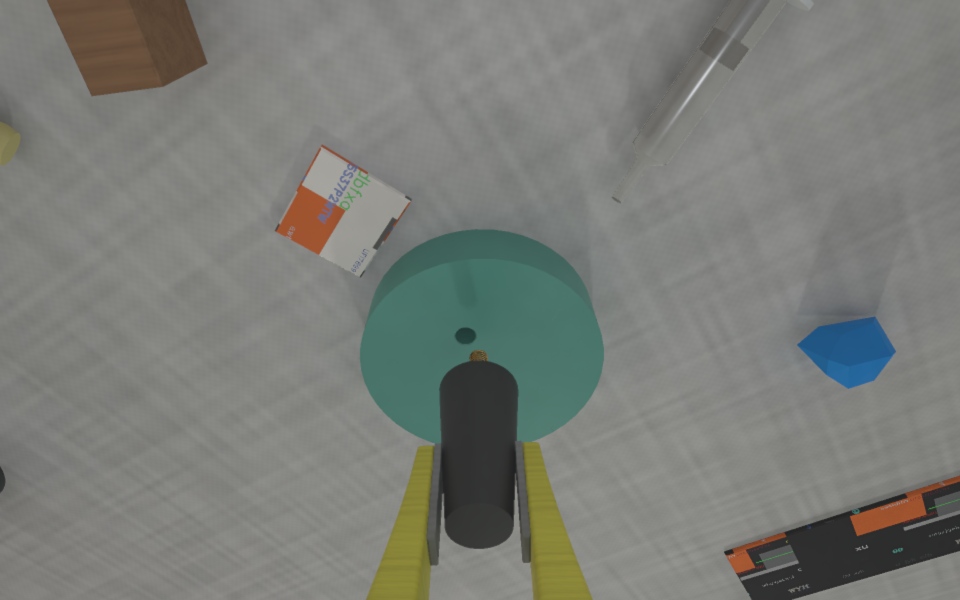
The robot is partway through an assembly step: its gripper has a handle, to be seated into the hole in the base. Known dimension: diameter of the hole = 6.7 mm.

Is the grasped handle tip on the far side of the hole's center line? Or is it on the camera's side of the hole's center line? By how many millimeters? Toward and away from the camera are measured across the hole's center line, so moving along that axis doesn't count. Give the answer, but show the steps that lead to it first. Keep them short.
Tip at [478, 356], hole at [465, 336]
Gap along the axis ≈ 7.7 mm
Pushed straight in, it lands at [478, 342]
Its miss has a component of 5.6 px away from the camera
Scale that way ≈ 2.5 px/mm
Offset = 5.6 / 2.5 = 2.2 mm
So: Far side, 2.2 mm
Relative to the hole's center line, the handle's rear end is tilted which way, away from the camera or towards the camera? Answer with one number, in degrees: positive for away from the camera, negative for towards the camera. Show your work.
Tip at [478, 356]
50 mm back along its center line: [479, 481]
If it were straight, that would be at [480, 486]
The difference has a component of 4.8 px towards the camera
At about 2.8 px/mm, that's 4.8 / 2.8 = 1.7 mm
Its rear end leans asin(1.7 / 50) = 2° that way, so its tip points away from the camera
So: -2
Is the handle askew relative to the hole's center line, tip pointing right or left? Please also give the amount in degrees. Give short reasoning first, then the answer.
Tip at [478, 356]
50 mm back along its center line: [479, 481]
If it were straight, that would be at [480, 486]
The difference has a component of 1.3 px left
At about 4.18 px/mm, that's 1.3 / 4.18 = 0.3 mm
Its rear end leans asin(0.3 / 50) = 0° that way
So: 0°
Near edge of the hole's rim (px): [465, 328]
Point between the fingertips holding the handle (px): [479, 454]
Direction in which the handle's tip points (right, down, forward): [0.00, -0.51, 0.86]
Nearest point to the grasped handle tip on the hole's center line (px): [465, 351]
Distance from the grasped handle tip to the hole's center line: 4.7 mm
